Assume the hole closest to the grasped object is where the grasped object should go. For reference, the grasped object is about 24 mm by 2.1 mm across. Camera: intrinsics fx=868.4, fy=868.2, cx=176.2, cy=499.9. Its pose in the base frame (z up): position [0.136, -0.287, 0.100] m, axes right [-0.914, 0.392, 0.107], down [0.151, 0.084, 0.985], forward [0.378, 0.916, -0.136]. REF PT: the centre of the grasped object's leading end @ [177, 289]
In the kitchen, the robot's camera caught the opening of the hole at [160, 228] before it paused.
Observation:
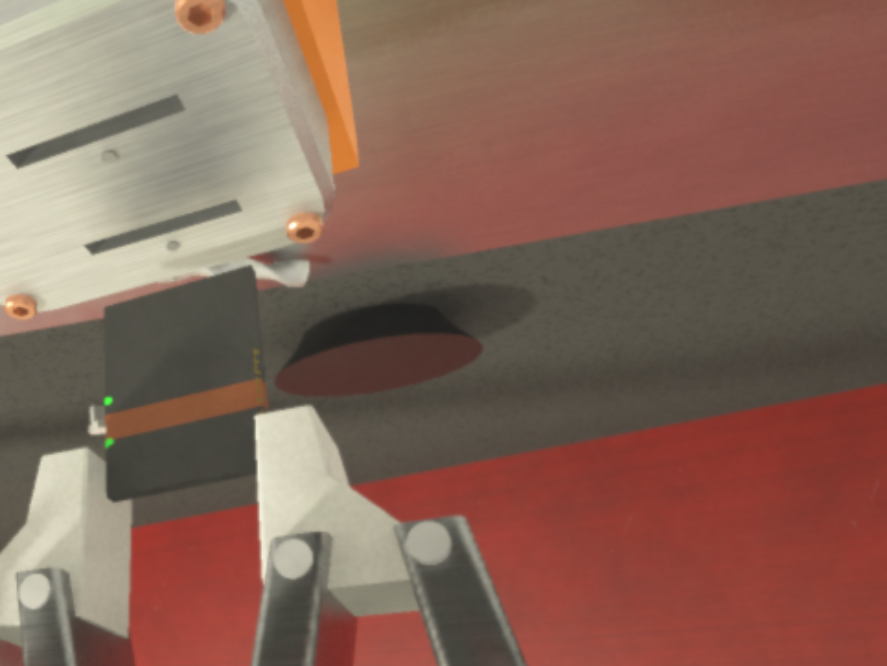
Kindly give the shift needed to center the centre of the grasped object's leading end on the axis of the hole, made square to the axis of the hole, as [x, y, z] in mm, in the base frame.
[0.0, -5.8, -1.4]
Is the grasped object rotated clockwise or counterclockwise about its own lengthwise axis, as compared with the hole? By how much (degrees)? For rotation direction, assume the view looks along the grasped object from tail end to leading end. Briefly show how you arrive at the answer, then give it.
Across its leading end, its midline runs from [106, 309] to [253, 267]
Matched to the hole, that would run from [107, 310] to [253, 266]
So it's rolled about 1° clockwise
Final answer: 1° clockwise
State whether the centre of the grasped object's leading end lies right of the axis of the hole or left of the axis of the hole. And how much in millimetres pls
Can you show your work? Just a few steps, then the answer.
Leading end at [177, 289], hole at [160, 228]
Gap along the axis ≈ 6.9 mm
Pushed straight in, it lands at [177, 251]
Its miss has a component of 16.4 px right
Scale that way ≈ 6.64 px/mm
Offset = 16.4 / 6.64 = 2.5 mm
Final answer: 2.5 mm right
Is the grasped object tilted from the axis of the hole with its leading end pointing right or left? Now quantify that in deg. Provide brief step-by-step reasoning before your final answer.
Leading end at [177, 289]
30 mm back along its center line: [187, 472]
If it were straight, that would be at [179, 473]
The difference has a component of 7.3 px right
At about 7.23 px/mm, that's 7.3 / 7.23 = 1.0 mm
Its tail end leans asin(1.0 / 30) = 2° that way, so its leading end points left
Final answer: 2° left
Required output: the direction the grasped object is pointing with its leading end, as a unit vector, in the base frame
[0.03, 0.24, -0.97]
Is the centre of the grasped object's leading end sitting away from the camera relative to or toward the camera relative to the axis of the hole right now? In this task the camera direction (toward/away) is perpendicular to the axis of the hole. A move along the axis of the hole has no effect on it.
away
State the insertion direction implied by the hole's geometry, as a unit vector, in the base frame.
[0.00, 0.24, -0.97]
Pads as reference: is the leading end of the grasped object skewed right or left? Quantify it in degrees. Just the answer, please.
2° left
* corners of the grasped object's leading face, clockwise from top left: [103, 306], [251, 263], [255, 271], [110, 313]
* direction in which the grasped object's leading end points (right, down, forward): [-0.04, -0.93, 0.36]
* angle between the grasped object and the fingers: 2°
